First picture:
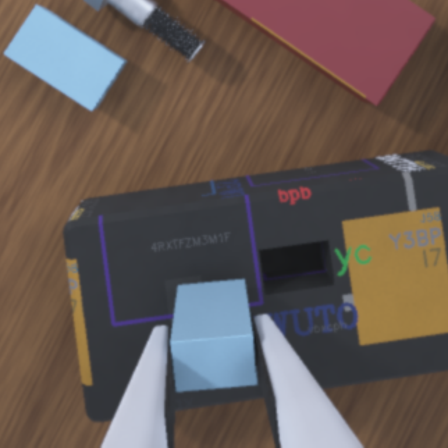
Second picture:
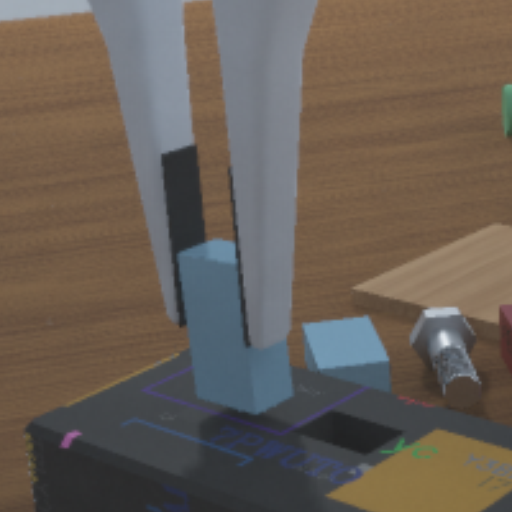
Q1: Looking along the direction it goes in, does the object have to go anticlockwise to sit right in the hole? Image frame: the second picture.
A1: Yes

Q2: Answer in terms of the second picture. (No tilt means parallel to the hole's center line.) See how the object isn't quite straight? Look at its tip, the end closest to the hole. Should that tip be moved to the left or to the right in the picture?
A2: Left

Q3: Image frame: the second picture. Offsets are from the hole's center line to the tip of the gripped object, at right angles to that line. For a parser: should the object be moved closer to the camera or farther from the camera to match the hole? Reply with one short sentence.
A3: It should be moved closer to the camera.

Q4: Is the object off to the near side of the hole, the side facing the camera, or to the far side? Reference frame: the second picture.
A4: far

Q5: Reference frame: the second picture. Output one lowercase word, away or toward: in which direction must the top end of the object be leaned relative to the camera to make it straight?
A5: toward

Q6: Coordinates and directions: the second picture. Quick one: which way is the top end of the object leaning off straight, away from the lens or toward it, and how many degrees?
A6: Away from the lens, 2°

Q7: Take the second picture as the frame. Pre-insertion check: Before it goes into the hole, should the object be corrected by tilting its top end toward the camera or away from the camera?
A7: Its top end should be tilted 2° toward the camera.

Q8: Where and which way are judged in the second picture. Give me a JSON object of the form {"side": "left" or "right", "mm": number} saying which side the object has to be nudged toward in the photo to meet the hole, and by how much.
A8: {"side": "right", "mm": 17.1}

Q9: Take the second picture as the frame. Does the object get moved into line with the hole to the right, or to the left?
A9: right

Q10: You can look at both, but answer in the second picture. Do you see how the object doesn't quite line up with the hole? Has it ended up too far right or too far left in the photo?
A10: It's ended up too far left.
